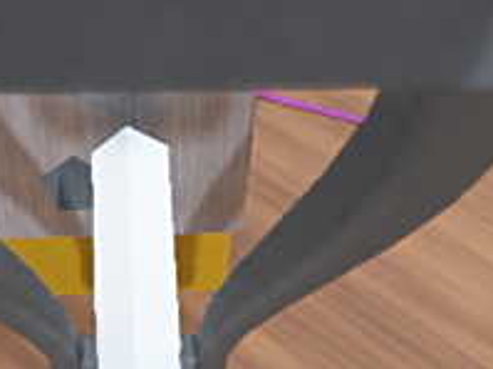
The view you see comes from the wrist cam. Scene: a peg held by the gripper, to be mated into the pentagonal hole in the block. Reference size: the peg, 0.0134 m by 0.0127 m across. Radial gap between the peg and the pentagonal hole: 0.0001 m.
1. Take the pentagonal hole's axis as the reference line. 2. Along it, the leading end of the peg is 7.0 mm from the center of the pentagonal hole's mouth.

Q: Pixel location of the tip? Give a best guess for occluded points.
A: (131, 159)
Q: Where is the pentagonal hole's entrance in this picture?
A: (76, 186)
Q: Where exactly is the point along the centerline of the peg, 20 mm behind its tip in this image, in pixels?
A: (134, 245)
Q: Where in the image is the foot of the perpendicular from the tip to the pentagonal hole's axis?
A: (76, 212)
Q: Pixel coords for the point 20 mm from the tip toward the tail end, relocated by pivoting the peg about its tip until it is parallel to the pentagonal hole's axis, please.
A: (134, 241)
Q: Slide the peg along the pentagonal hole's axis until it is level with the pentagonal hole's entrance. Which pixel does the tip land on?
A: (130, 132)
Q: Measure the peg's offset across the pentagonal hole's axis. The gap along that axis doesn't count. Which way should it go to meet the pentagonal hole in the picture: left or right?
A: Left
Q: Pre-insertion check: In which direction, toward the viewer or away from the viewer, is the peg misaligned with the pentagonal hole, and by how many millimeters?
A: Toward the viewer, 12.3 mm
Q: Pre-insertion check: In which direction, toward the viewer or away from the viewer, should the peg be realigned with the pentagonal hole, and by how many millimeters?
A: Away from the viewer, 12.3 mm
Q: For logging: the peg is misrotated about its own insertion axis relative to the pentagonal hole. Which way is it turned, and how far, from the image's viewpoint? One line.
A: counterclockwise 5 degrees
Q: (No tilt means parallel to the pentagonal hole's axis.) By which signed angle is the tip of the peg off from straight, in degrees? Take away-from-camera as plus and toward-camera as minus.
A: -3°
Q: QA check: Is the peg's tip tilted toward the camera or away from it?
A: The tip is tilted 3° toward the camera.
